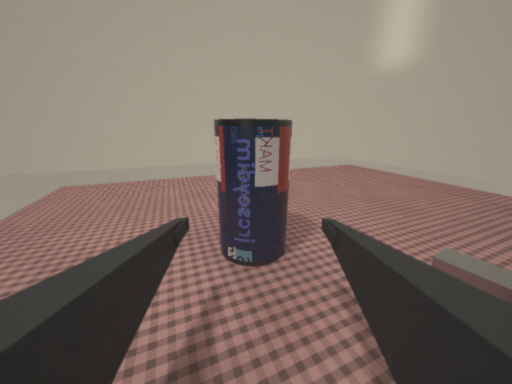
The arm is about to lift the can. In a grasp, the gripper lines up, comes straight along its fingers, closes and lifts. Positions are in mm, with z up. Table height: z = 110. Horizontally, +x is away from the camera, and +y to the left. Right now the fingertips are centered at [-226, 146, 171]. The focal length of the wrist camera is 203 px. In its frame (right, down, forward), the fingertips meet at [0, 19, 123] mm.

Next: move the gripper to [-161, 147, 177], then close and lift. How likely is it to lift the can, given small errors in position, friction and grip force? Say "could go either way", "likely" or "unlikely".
likely

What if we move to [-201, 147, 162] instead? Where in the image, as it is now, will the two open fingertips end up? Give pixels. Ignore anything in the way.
[199, 219] and [308, 219]

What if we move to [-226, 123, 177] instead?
[226, 213] and [360, 214]

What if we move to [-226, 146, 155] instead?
[191, 245] and [318, 246]

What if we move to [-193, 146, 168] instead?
[203, 206] and [307, 207]
